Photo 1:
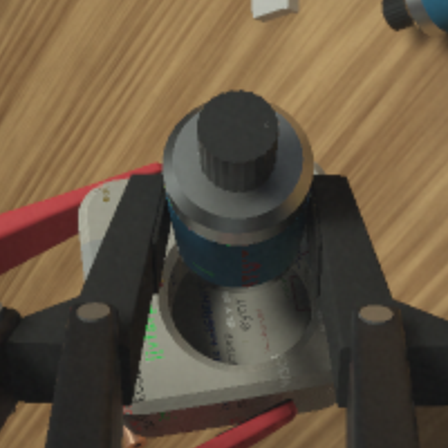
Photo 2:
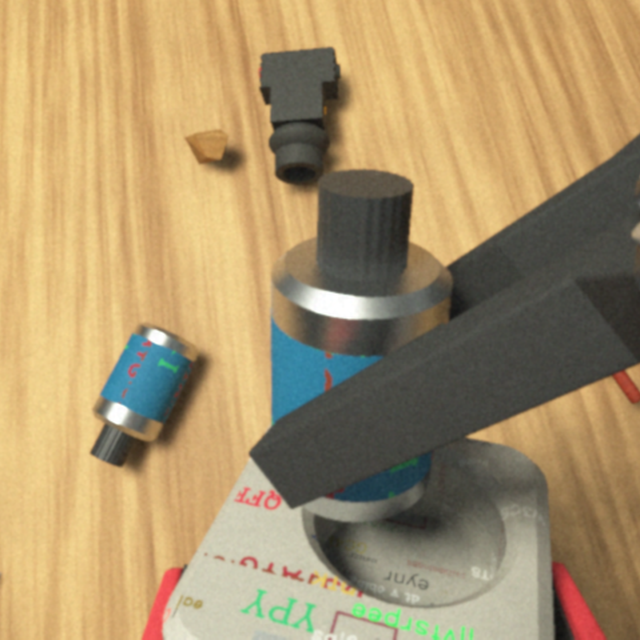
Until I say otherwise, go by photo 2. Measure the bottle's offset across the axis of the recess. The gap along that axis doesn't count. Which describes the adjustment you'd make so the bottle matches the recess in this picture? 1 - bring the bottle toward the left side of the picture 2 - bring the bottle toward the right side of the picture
2
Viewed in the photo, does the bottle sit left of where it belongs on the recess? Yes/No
Yes
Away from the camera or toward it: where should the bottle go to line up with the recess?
Toward it
